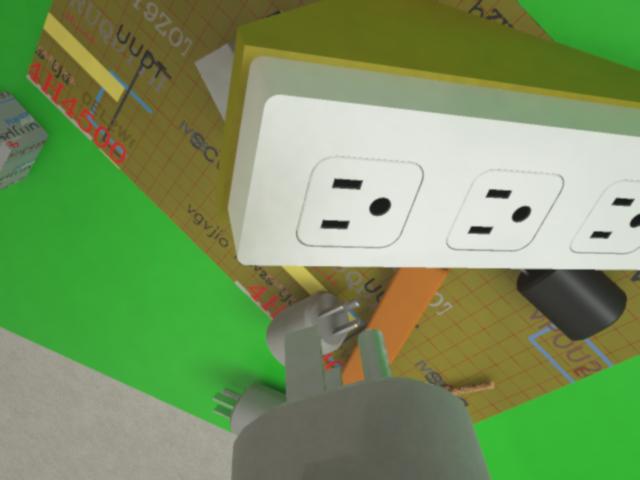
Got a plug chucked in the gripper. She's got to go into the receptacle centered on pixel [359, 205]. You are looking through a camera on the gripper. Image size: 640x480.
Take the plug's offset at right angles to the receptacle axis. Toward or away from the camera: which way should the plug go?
Away from the camera
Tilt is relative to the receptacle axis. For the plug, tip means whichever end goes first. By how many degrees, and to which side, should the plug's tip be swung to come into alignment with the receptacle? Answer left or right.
8 degrees, left
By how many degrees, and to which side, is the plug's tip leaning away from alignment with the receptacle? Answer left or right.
8 degrees, right
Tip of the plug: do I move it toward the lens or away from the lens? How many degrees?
Toward the lens, 5°
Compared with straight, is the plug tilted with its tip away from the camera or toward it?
It's tilted with its tip away from the camera.
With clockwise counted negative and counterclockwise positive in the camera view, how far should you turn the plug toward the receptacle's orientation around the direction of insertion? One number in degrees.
-32°
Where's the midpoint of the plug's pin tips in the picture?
(339, 344)
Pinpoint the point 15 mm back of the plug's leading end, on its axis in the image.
(349, 414)
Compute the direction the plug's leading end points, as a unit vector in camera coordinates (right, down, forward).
[-0.08, -0.61, 0.79]
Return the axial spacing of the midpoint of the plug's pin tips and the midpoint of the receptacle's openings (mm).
46 mm
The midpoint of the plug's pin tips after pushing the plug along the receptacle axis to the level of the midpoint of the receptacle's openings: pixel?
(290, 202)
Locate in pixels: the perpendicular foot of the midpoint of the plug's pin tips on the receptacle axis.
(427, 341)
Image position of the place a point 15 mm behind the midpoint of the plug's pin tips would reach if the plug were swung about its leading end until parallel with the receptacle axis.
(363, 414)
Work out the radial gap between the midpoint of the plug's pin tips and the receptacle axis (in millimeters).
19 mm
